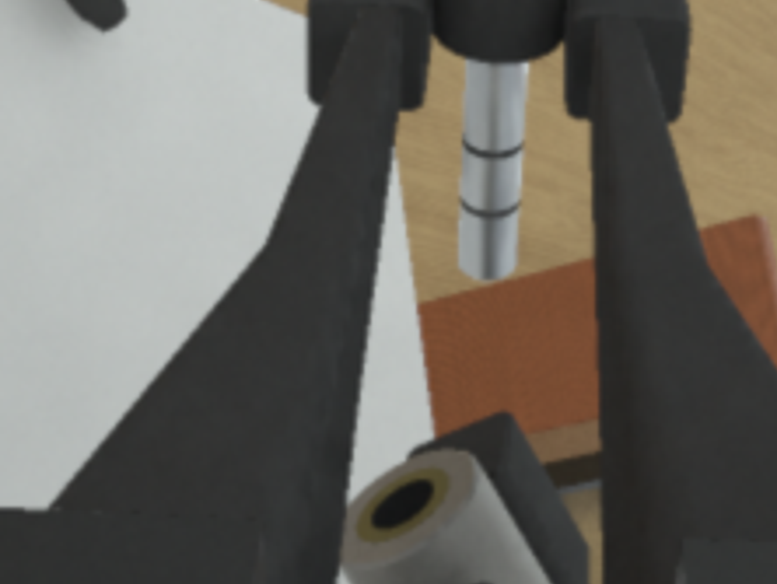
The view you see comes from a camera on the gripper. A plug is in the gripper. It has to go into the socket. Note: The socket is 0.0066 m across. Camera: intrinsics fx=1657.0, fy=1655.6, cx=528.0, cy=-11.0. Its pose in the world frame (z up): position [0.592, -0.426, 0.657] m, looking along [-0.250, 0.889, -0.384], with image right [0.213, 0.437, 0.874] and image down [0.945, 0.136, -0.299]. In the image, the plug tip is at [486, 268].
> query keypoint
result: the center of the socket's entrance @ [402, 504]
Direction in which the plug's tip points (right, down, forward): [-0.05, 0.88, 0.47]
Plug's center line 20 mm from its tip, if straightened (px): [399, 116]
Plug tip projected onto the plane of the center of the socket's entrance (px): [499, 290]
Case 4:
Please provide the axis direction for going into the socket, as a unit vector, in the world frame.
[0.84, 0.55, 0.04]
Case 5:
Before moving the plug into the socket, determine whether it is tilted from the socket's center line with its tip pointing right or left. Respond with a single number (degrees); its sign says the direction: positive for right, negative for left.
-24
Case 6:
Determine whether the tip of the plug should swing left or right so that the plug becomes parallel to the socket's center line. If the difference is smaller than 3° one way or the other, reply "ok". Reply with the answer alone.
Right
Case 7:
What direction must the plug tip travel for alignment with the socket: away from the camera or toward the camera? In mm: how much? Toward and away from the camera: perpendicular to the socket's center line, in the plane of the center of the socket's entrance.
Toward, 29.5 mm
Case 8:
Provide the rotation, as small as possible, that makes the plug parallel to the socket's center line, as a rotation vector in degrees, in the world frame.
[17, -26, -3]
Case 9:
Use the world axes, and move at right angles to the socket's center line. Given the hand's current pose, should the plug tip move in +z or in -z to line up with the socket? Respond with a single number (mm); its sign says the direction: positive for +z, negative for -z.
0.6
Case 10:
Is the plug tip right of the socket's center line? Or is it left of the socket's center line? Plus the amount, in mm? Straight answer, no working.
Right, 18.8 mm
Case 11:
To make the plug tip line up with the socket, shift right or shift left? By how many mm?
Left, 18.8 mm
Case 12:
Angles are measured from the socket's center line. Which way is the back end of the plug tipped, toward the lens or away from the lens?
Toward the lens
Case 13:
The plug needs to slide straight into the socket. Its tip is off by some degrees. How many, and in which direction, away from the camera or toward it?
21 degrees, away from the camera.
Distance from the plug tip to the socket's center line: 34.9 mm
